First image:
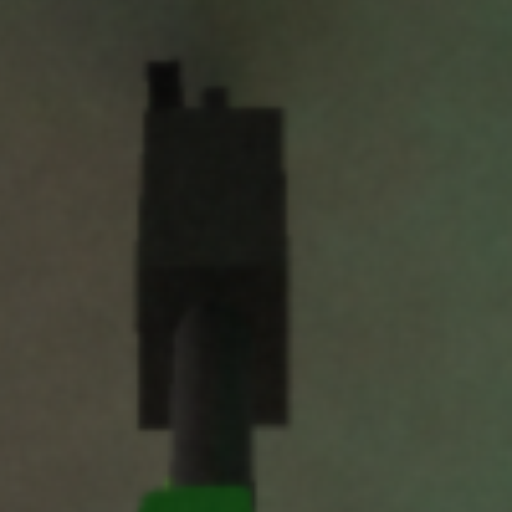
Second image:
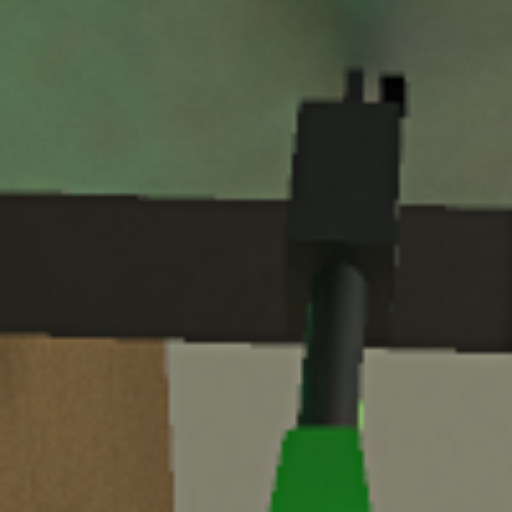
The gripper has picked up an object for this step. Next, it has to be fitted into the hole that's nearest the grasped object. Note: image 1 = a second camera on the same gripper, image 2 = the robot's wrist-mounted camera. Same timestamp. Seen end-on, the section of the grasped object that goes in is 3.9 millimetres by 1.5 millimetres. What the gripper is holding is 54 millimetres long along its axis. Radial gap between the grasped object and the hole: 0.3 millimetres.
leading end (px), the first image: [215, 109]
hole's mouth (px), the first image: [165, 91]
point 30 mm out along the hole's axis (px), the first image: [164, 433]
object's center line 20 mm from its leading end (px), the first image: [213, 310]
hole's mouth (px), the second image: [392, 96]
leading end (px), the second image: [355, 83]
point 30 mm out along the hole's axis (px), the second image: [366, 364]
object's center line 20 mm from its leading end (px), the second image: [341, 261]
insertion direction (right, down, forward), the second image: [0.07, -0.55, 0.83]
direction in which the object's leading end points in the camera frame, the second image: [0.05, -0.59, 0.81]
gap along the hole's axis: 0.2 mm
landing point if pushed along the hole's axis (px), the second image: [355, 81]
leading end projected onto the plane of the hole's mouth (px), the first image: [215, 107]

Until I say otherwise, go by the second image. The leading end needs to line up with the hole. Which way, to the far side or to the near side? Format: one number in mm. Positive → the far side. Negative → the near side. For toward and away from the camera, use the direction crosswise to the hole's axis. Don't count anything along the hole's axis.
1.1

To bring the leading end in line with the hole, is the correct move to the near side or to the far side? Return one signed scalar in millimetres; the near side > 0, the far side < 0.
-1.1

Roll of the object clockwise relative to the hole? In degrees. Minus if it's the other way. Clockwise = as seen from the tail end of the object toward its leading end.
3

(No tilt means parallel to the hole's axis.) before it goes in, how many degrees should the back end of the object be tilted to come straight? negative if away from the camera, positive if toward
+2°

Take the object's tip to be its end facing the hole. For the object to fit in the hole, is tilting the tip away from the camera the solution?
Yes

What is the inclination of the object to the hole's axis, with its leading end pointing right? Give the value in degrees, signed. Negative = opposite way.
-1

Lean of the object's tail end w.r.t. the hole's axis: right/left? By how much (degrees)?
right, 1°

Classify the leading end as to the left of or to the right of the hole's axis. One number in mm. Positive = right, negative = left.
-3.1

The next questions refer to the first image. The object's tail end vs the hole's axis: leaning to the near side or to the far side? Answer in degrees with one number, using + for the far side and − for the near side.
-2

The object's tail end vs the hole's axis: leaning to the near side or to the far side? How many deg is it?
near side, 2°
